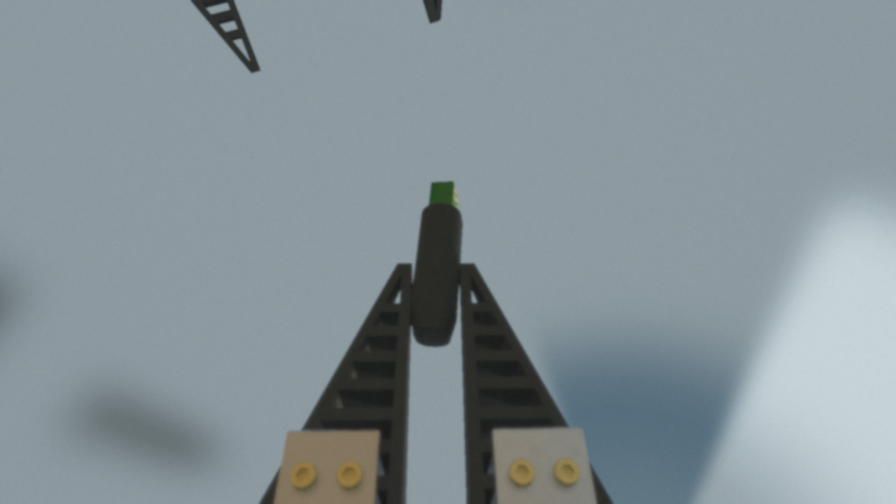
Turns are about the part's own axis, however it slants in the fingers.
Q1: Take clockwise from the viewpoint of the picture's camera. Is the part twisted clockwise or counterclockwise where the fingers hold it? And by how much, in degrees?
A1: counterclockwise, 9°
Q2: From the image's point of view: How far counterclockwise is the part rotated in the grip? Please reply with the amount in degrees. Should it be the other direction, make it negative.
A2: 9
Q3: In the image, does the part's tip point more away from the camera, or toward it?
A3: away
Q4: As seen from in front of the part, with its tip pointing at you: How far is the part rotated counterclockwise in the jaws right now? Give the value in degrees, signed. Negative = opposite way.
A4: -9
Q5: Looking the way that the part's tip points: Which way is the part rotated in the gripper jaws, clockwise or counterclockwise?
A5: counterclockwise
